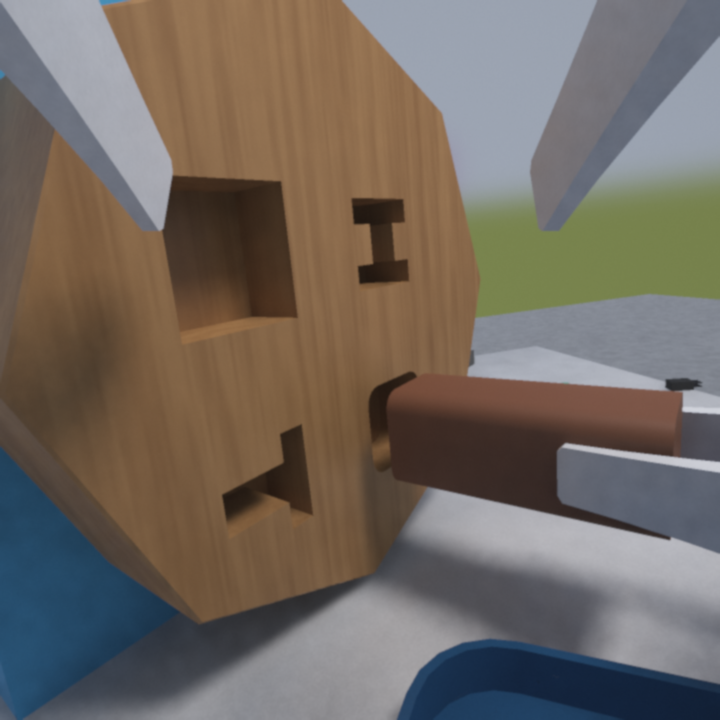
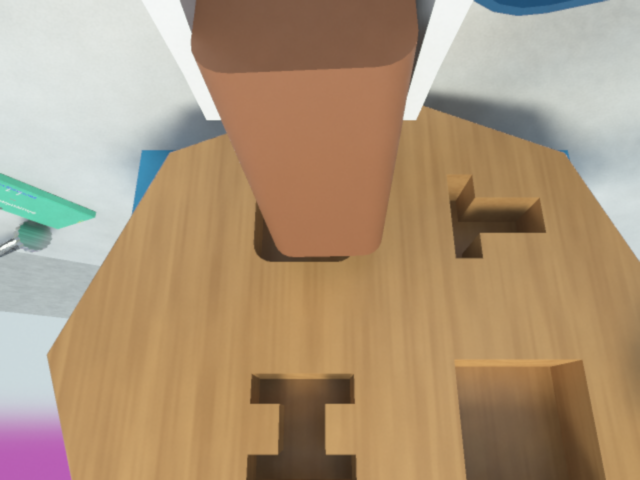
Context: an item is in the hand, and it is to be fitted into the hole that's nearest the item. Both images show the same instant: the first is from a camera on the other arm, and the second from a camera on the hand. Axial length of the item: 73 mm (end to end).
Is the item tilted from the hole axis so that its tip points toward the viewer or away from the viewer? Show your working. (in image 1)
Tip at (413, 424)
30 mm back along its center line: (503, 437)
If it were straight, that would be at (500, 440)
The difference has a component of 2.2 px away from the viewer
At about 1.35 px/mm, that's 2.2 / 1.35 = 1.6 mm
Its rear end leans asin(1.6 / 30) = 3° that way, so its tip points toward the viewer
=> toward
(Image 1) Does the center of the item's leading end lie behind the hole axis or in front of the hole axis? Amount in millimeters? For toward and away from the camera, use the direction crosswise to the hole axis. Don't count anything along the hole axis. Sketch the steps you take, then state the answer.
Image 1: tip at (413, 424), hole at (397, 420)
Image 2: tip at (327, 206), hole at (304, 214)
Let g be the gap along the axis, d the offset away from image 1's camera, and s the offset downward in image 1
s ≈ 0.6 mm
In image 1 it looks 5.4 mm out along the axis: 0.83 g + 0.55 d = 5.4
In image 2 it looks 6.6 mm across the axis (right is positive): -0.88 d + 0.48 s = 6.6
Solving: g = 11.3 mm, d = -7.2 mm
=> in front, 7.2 mm
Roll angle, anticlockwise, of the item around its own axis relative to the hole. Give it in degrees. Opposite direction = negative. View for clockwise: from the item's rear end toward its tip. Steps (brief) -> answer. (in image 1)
Across its tip, its midline runs from (409, 381) to (416, 467)
Matched to the hole, that would run from (409, 381) to (416, 467)
So it's rolled about 0°
=> 0
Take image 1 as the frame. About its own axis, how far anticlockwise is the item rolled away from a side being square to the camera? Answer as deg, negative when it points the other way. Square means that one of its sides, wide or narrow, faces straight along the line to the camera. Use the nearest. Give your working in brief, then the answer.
Across its tip, its midline runs from (409, 381) to (416, 467)
Square to the camera, that would run from (419, 379) to (407, 470)
So it's rolled about 23° anticlockwise
=> 23
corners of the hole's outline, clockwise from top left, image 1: (366, 390), (417, 367), (423, 445), (374, 477)
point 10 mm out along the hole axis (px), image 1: (421, 424)
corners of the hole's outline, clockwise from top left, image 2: (257, 171), (353, 171), (355, 262), (252, 262)
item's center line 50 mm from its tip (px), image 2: (315, 91)
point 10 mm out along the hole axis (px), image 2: (303, 200)
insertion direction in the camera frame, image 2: [0.00, 0.36, 0.93]
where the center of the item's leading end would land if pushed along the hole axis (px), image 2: (327, 222)
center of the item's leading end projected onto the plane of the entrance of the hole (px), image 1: (385, 420)
